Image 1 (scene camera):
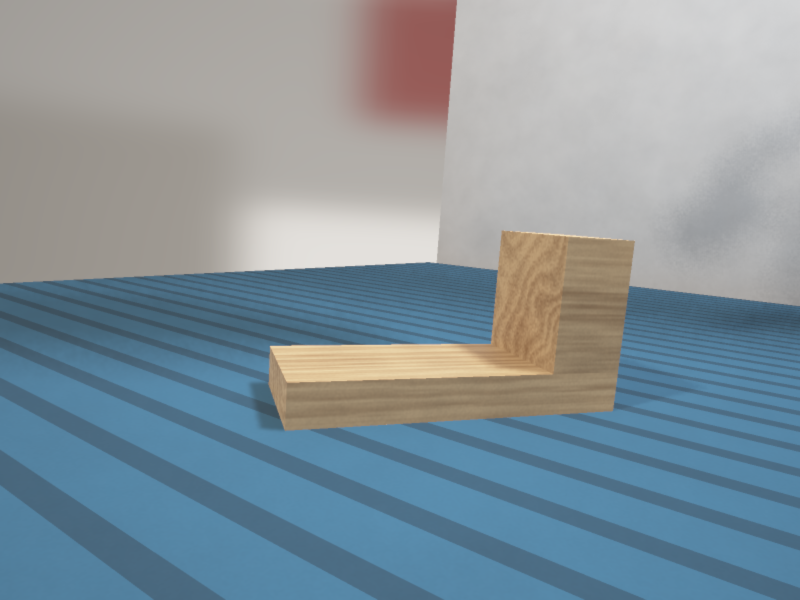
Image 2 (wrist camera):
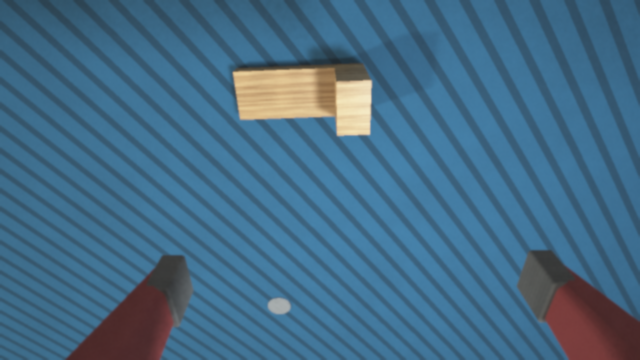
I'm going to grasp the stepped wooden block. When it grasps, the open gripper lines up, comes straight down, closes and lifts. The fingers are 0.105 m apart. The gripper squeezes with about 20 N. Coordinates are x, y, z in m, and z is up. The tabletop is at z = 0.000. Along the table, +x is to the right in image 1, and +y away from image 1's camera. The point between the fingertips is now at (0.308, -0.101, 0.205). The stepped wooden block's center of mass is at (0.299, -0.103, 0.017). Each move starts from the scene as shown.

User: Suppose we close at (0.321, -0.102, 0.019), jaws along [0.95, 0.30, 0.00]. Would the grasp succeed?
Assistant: Yes.

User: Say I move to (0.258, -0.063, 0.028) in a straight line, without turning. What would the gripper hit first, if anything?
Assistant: Nothing

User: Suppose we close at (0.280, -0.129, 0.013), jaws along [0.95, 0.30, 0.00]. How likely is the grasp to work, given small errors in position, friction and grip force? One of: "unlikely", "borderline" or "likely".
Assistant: unlikely
